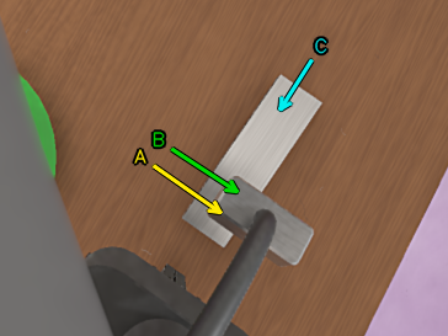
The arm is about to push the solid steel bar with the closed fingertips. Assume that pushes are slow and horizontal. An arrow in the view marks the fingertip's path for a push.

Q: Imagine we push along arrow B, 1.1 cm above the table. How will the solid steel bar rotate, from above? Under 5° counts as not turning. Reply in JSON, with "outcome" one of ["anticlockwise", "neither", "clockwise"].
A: {"outcome": "anticlockwise"}
